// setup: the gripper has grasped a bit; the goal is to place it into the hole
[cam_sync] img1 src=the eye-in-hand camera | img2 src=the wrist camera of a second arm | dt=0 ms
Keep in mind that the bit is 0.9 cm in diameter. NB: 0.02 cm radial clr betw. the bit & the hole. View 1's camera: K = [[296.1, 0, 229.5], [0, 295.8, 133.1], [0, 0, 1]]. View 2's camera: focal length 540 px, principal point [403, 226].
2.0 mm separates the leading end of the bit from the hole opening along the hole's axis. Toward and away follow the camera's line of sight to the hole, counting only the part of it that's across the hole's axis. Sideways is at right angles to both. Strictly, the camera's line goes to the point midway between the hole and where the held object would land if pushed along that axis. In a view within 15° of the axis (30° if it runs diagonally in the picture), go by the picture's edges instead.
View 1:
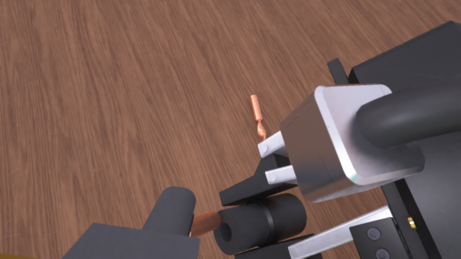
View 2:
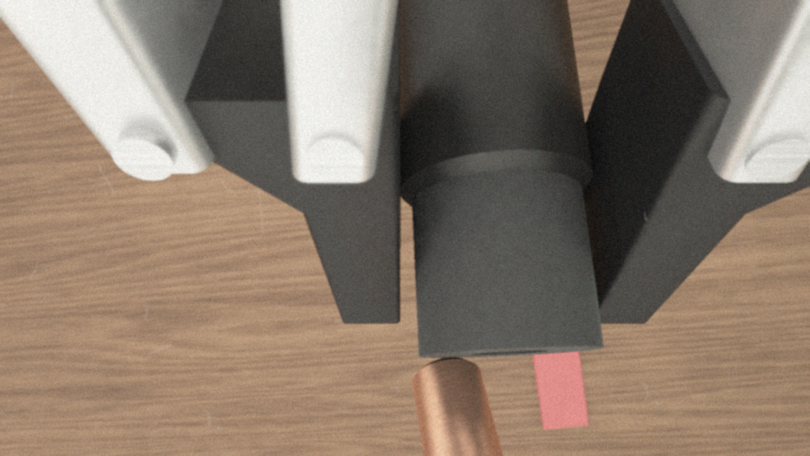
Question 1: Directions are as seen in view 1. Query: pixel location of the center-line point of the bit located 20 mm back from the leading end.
[195, 226]

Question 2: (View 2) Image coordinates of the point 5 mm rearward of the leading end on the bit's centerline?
[452, 408]

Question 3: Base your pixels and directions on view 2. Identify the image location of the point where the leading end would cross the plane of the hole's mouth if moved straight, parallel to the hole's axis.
[444, 357]

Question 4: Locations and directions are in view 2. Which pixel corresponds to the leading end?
[445, 372]

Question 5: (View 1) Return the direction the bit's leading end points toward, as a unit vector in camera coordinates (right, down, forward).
[0.36, 0.11, 0.93]

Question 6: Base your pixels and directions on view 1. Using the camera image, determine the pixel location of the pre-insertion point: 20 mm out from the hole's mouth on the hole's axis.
[191, 242]

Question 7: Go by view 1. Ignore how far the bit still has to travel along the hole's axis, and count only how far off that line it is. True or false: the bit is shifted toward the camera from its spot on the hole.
False

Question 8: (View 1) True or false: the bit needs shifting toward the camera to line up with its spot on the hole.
True

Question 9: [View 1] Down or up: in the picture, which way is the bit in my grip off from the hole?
up

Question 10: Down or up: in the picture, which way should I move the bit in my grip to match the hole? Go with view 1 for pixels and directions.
down

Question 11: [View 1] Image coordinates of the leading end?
[213, 219]

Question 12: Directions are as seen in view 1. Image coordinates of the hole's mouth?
[225, 232]

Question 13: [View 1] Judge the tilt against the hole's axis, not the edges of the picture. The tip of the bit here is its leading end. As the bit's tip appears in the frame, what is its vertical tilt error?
Tip tilted up

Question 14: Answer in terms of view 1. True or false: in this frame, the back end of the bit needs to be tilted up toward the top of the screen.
True

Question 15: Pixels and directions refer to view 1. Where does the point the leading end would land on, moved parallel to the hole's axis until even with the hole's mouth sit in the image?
[216, 219]

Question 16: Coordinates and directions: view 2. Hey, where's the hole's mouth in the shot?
[508, 352]

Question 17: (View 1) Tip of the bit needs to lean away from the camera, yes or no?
No

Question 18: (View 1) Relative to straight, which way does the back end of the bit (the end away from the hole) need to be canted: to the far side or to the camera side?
Far side
